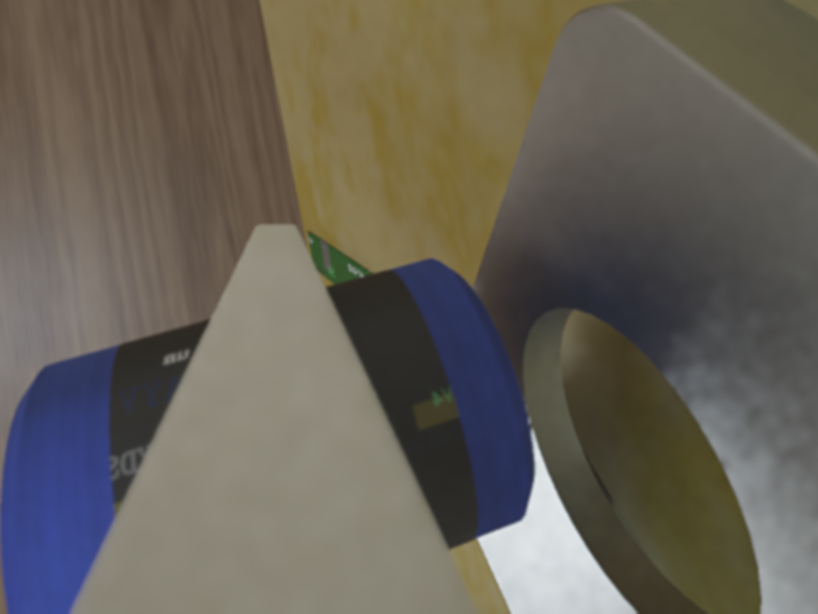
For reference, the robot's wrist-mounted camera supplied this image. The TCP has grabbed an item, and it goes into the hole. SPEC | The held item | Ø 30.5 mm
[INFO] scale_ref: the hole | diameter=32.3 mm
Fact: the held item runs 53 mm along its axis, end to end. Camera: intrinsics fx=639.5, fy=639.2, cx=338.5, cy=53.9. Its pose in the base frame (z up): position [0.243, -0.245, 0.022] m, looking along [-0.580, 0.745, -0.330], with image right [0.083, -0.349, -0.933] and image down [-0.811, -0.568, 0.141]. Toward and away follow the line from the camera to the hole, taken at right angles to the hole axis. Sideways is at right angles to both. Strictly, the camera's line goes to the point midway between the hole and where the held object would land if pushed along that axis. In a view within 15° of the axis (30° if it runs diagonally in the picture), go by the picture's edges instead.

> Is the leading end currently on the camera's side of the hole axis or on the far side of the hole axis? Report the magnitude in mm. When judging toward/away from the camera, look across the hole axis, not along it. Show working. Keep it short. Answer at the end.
Leading end at [479, 375], hole at [616, 465]
Gap along the axis ≈ 6.1 mm
Pushed straight in, it lands at [519, 360]
Its miss has a component of 43.6 px away from the camera
Scale that way ≈ 4.11 px/mm
Offset = 43.6 / 4.11 = 10.6 mm
=> Far side, 10.6 mm
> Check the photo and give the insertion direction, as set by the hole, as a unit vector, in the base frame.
[0.00, 0.00, -1.00]
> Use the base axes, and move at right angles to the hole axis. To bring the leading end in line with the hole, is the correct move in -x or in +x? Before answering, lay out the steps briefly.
Move down in the image ≈ 13.1 mm, along [-0.29, -0.96, 0.00]
Move away from the camera ≈ -10.6 mm, along [-0.96, 0.29, 0.00]
x: 13.1 × -0.29 + -10.6 × -0.96 = 6.4 mm
=> +x
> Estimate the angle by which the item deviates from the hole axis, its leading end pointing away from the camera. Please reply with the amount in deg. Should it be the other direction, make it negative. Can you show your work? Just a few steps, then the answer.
If it were straight, the item would be seen about 66° from end-on
It's seen about 73° from end-on
Its rear end leans 73 - 66 = 7° away from the camera, so its leading end points towards the camera
=> -7
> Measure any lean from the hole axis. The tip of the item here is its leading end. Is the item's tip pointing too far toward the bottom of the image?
Yes
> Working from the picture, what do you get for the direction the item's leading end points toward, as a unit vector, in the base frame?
[0.11, -0.07, -0.99]
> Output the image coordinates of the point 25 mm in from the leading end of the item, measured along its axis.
[287, 437]
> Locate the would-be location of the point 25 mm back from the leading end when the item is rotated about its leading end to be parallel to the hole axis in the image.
[291, 442]
